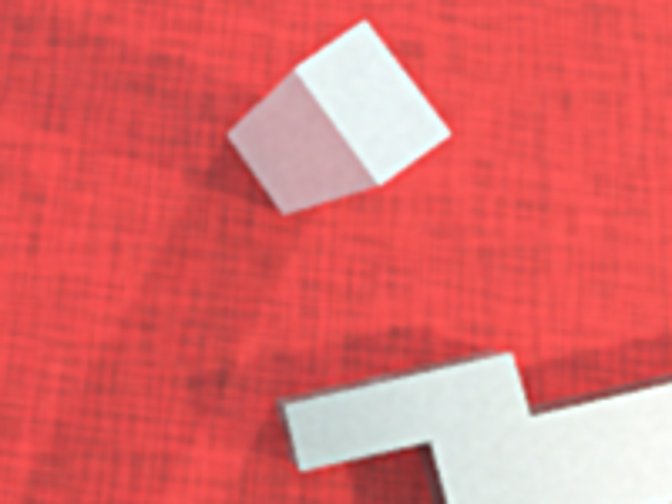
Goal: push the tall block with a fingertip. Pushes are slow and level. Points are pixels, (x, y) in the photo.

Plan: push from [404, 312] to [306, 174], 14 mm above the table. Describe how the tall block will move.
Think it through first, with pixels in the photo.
In the photo, it goes mostly up.
The center of mass is at [317, 134]. Projected to the push's height, it's at [289, 150].
The push's line passes through the center of mass.
Pushing up, through the center of mass, slides it with almost no turn.
Answer: It slides along with almost no turn.
